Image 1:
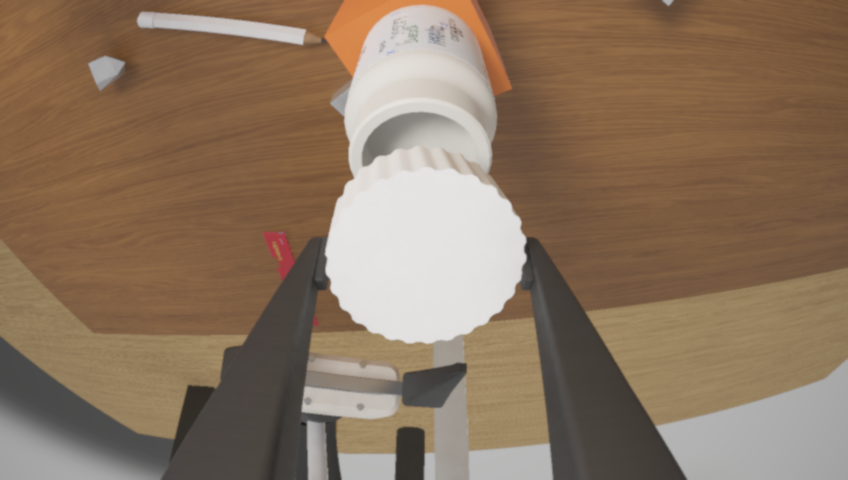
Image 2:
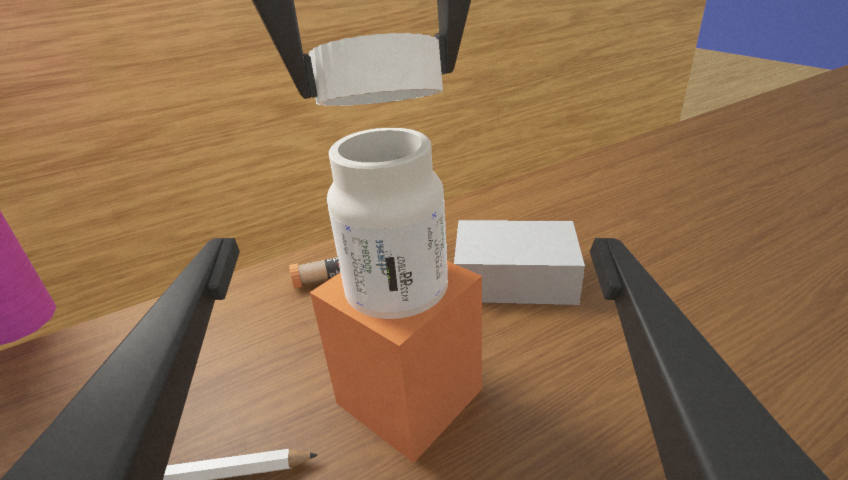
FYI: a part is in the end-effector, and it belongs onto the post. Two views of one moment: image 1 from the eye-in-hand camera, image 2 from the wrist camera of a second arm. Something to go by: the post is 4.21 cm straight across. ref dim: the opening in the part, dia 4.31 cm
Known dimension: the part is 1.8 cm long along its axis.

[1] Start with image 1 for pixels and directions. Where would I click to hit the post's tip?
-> [420, 162]
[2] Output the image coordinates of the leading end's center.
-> [421, 232]
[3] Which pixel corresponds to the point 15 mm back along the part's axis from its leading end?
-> [426, 259]
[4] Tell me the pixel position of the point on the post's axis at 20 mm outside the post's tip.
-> [419, 209]
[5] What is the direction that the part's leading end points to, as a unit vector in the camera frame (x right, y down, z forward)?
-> [-0.10, -0.45, 0.89]
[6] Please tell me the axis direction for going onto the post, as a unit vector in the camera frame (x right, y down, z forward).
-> [0.00, -0.74, 0.67]
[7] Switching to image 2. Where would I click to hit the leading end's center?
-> [379, 97]
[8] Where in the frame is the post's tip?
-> [379, 145]
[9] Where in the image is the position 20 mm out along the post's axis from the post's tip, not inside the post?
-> [373, 96]
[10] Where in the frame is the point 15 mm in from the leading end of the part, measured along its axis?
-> [375, 56]
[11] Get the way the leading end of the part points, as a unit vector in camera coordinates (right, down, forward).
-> [0.10, 0.97, 0.20]
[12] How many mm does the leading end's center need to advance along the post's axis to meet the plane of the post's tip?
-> 21.3 mm
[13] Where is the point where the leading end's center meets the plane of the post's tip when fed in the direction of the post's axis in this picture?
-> [385, 151]
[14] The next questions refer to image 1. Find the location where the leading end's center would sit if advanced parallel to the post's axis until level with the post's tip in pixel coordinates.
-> [421, 180]
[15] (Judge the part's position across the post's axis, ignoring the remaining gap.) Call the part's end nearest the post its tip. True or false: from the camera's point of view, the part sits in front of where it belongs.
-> False
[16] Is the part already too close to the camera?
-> No
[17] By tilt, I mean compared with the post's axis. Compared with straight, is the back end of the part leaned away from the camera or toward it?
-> Toward the camera
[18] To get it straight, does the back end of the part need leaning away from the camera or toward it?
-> Away from the camera
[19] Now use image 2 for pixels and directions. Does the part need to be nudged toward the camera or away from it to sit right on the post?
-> Away from it
